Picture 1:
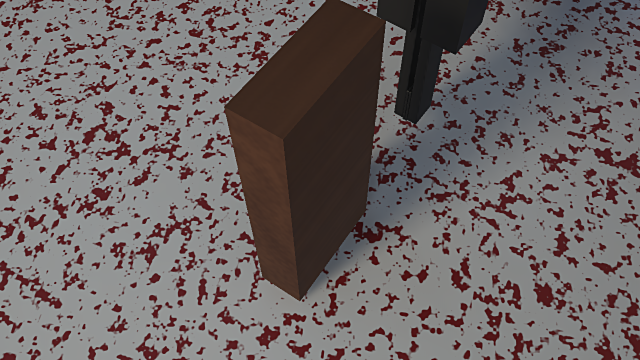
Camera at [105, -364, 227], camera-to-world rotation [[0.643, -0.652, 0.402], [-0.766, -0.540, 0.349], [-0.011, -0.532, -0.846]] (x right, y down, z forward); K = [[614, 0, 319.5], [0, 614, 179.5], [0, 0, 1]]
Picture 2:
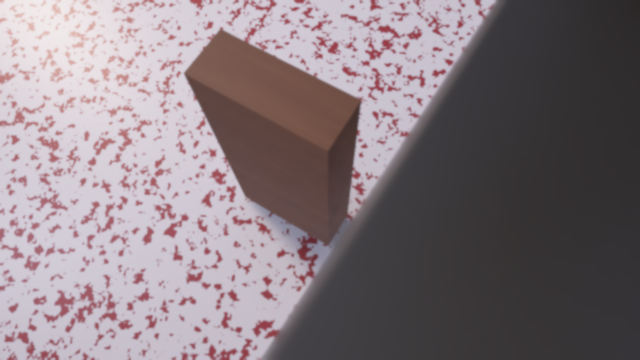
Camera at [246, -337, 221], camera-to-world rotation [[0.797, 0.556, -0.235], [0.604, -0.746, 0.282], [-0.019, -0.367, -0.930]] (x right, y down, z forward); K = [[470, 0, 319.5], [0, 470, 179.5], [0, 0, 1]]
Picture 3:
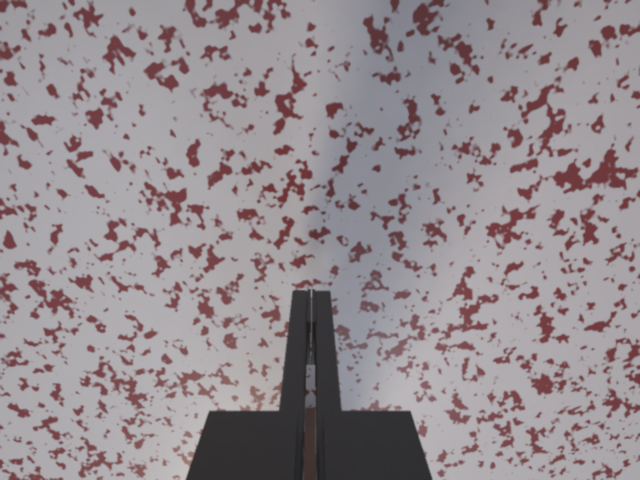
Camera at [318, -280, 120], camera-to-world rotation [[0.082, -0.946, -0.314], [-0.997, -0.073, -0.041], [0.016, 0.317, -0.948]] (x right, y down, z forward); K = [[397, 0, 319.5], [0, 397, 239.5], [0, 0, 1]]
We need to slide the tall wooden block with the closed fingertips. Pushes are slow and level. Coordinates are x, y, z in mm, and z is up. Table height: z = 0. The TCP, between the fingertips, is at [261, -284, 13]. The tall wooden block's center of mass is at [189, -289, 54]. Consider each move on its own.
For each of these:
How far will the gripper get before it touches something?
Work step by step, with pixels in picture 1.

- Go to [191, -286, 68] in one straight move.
Path of the gripper's tip: [412, 110] to [310, 138]
Height above the table: 13 mm to 68 mm
After 49 mm, a finger hits the tall wooden block at [382, 47].
Answer: About 49 mm

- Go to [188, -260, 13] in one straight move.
Path of the gripper's tip: [412, 110] to [260, 189]
Height above the table: 13 mm to 13 mm
After 41 mm, a finger hits the tall wooden block at [359, 83].
Answer: About 41 mm
